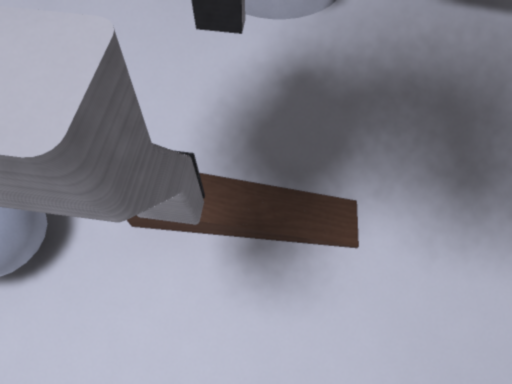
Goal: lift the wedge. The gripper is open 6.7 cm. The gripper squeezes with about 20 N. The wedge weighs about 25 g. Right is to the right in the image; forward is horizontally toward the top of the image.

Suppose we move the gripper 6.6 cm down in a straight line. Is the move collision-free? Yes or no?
Yes
